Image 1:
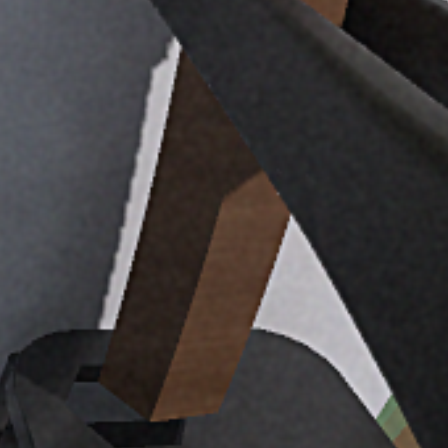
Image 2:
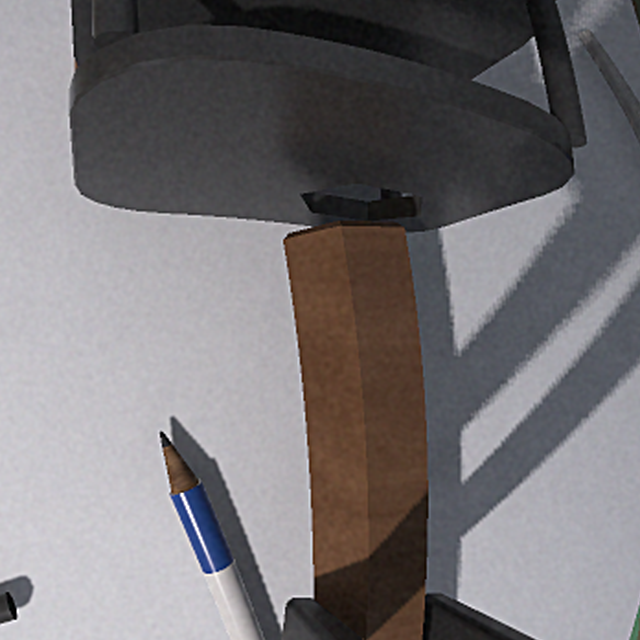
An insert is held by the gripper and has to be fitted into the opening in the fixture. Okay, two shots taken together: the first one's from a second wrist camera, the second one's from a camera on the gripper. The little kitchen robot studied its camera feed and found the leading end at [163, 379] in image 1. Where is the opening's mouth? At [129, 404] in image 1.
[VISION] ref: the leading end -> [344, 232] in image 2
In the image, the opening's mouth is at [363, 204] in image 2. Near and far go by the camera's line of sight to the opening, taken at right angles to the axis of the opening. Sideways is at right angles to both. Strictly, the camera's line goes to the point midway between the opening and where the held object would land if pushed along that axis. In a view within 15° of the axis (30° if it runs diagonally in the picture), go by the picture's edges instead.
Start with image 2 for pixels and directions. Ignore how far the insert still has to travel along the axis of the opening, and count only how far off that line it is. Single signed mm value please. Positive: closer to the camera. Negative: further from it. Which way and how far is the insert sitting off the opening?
2.0

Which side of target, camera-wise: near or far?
Near.

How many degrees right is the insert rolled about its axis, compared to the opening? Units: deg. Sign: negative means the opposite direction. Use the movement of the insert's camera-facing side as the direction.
2

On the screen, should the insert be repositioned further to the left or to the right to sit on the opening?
It should be repositioned further to the right.

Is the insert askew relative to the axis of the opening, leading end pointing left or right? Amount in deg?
8° left

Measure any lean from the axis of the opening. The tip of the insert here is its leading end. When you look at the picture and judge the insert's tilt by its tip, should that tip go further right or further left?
The tip should go further right.
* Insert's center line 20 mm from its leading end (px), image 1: [192, 294]
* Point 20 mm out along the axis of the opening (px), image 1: [171, 320]
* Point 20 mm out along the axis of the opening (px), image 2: [365, 309]
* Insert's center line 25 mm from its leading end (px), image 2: [362, 368]
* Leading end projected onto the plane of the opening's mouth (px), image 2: [343, 200]
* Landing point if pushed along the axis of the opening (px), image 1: [150, 404]
